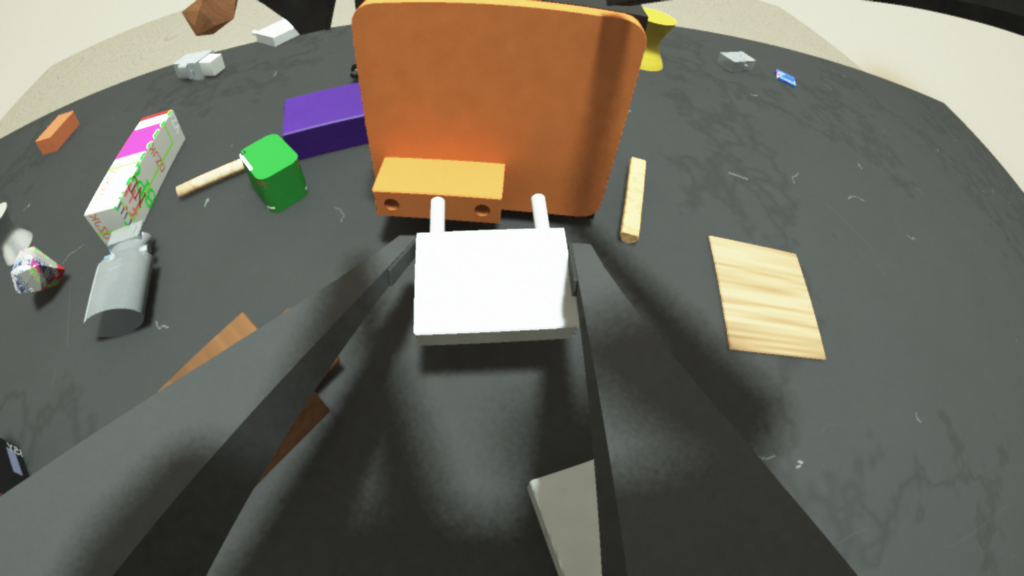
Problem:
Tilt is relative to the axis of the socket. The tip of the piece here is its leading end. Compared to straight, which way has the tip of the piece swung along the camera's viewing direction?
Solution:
Toward the camera
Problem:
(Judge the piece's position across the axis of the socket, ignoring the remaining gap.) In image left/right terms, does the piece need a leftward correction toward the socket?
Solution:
Yes
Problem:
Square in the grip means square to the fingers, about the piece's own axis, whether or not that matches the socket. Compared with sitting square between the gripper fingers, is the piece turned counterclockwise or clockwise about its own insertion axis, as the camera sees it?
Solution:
Clockwise
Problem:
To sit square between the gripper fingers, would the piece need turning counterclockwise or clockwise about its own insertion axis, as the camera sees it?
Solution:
Counterclockwise
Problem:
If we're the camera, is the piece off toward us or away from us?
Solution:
toward us
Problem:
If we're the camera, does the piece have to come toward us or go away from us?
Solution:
away from us
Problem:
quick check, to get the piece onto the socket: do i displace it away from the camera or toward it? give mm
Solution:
away from the camera, 11.9 mm
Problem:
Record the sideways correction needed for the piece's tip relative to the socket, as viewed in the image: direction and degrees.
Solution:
Right, 8.7°
